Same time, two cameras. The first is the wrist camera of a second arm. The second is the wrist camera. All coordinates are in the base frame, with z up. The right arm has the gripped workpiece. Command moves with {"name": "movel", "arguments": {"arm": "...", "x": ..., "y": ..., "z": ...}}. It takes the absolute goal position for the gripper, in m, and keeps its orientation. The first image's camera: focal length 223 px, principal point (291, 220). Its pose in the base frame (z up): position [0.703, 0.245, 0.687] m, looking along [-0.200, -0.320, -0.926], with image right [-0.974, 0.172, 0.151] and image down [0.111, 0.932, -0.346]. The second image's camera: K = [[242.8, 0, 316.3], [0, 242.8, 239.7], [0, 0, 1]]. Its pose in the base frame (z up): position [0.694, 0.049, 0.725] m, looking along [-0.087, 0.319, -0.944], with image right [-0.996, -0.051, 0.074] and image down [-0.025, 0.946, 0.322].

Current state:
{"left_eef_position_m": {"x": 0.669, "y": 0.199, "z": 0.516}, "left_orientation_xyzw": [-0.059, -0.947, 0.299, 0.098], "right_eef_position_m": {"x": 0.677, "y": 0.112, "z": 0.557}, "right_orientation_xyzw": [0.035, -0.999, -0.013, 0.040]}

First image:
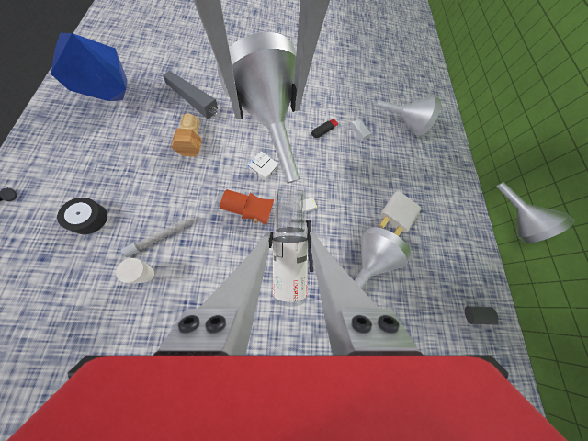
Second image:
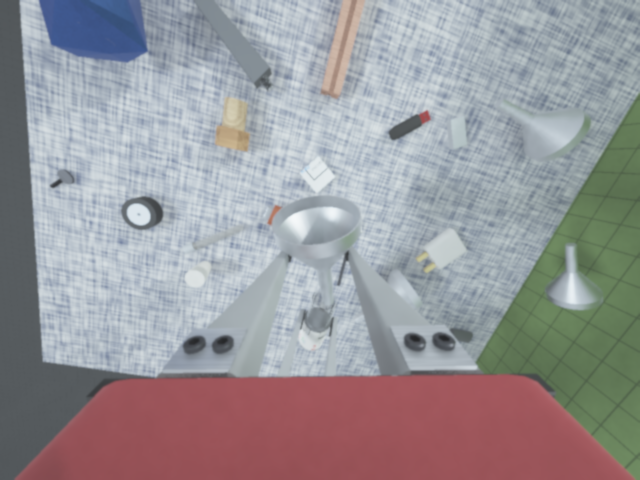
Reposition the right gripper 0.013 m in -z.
{"name": "movel", "arguments": {"arm": "right", "x": 0.677, "y": 0.112, "z": 0.544}}
